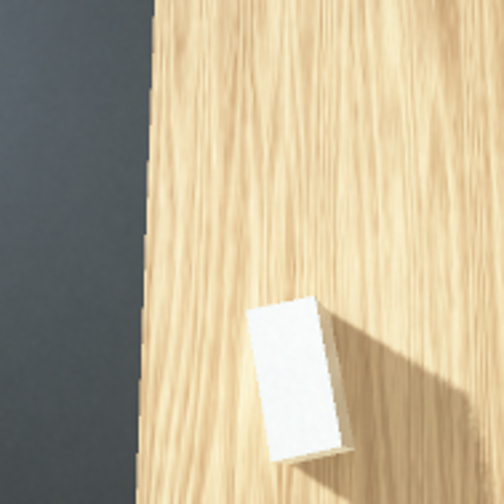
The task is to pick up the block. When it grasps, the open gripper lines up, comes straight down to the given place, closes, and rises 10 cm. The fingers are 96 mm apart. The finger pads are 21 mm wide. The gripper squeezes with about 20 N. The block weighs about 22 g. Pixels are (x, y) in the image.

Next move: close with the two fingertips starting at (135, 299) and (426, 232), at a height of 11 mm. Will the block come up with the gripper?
No
